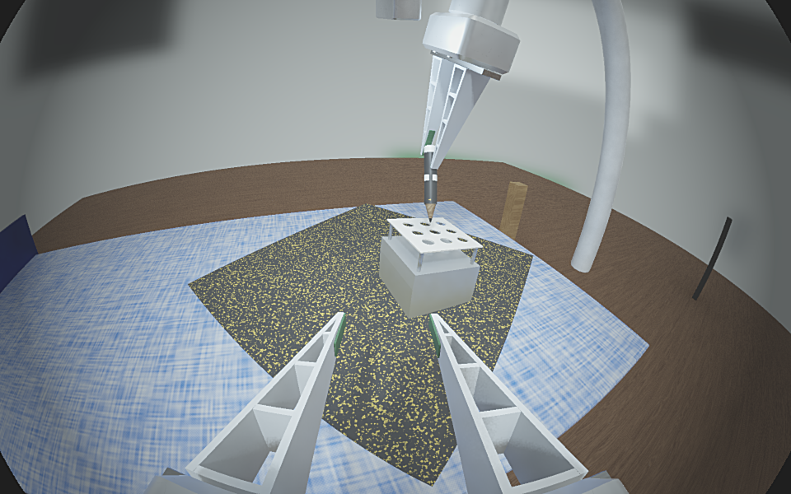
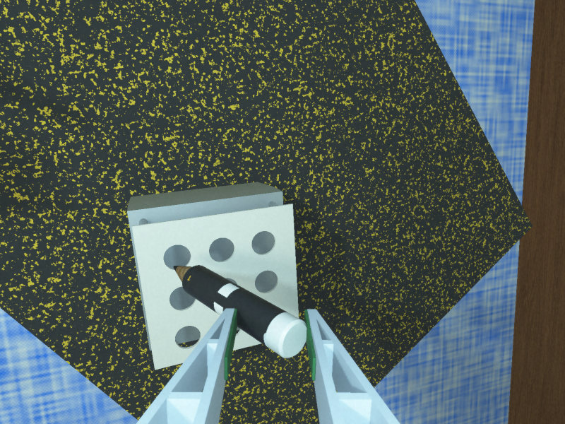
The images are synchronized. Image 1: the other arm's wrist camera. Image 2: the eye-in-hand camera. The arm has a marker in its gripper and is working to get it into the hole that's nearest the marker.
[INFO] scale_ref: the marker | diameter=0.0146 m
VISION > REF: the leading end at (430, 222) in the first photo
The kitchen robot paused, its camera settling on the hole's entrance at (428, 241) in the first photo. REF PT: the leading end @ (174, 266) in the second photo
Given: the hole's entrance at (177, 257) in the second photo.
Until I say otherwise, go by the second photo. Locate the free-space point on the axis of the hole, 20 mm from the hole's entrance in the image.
(180, 269)
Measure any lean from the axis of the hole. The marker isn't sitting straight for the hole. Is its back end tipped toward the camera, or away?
Away
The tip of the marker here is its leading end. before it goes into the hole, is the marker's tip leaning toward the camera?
yes
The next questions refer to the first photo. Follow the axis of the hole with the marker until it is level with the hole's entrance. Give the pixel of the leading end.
(426, 243)
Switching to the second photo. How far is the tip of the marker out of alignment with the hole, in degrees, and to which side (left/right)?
23 degrees, left
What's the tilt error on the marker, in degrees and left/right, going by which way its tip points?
23° left
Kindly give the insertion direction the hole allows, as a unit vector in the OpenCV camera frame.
[-0.33, -0.22, 0.92]
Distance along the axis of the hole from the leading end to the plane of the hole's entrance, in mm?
26 mm
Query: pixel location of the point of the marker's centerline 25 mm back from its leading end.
(200, 282)
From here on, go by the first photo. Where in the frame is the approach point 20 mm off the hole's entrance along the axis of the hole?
(431, 226)
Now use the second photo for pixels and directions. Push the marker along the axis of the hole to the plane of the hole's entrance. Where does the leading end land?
(171, 251)
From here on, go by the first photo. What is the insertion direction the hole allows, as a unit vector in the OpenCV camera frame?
[-0.14, 0.89, 0.44]
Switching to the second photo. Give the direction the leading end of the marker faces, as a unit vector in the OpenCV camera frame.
[-0.68, -0.20, 0.70]
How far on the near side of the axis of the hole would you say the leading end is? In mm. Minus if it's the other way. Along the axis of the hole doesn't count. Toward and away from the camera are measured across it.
5
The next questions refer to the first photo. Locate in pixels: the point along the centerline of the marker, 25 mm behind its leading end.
(430, 200)
